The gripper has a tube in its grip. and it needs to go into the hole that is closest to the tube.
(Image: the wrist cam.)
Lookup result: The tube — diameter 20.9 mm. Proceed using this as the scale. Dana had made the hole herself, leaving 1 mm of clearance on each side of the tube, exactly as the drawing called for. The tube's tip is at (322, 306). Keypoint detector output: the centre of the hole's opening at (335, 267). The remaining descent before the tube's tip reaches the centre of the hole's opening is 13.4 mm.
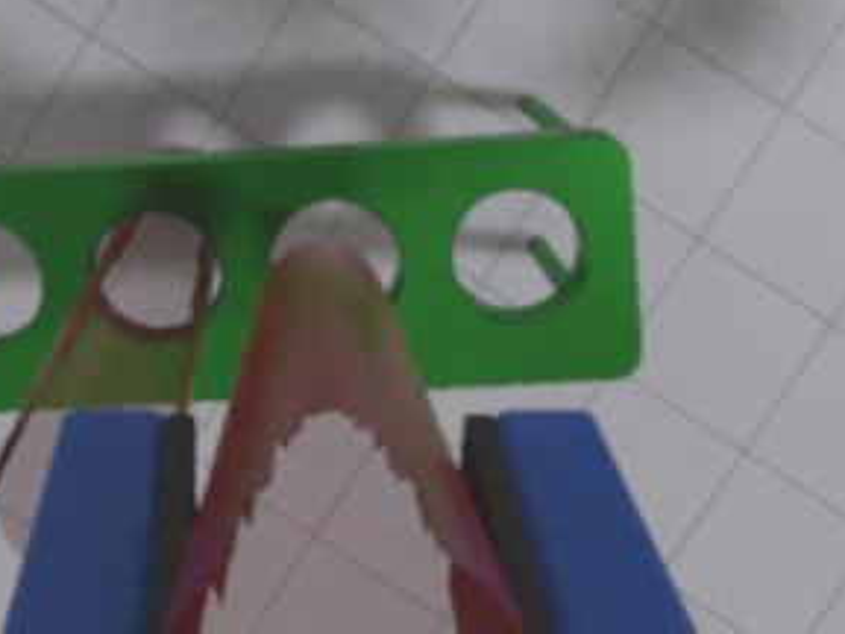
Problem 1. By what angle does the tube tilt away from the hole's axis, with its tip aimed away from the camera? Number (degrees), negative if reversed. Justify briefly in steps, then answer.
Tip at (322, 306)
50 mm back along its center line: (327, 381)
If it were straight, that would be at (336, 469)
The difference has a component of 84.1 px nearer to the camera
At about 8.37 px/mm, that's 84.1 / 8.37 = 10.0 mm
Its rear end leans asin(10.0 / 50) = 12° that way, so its tip points further from the camera
So: +12
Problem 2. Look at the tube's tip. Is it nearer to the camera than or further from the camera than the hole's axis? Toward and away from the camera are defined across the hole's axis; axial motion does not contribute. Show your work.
Tip at (322, 306), hole at (335, 267)
Gap along the axis ≈ 13.4 mm
Pushed straight in, it lands at (320, 276)
Its miss has a component of 8.2 px further from the camera
Scale that way ≈ 5.62 px/mm
Offset = 8.2 / 5.62 = 1.5 mm
So: Further
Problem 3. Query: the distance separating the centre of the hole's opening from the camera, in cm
20.0 cm
